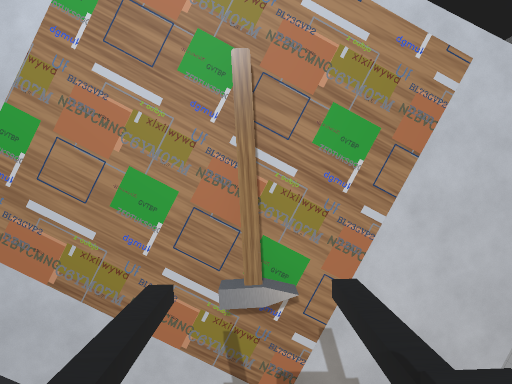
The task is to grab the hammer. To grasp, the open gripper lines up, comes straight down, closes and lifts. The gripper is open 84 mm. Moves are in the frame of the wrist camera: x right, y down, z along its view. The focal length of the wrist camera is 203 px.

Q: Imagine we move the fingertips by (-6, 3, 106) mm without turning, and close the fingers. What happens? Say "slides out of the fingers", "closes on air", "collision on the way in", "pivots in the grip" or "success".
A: success

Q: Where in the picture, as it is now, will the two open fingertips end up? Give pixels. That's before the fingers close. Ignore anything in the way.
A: (209, 245) and (288, 242)

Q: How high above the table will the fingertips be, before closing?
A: 7 mm
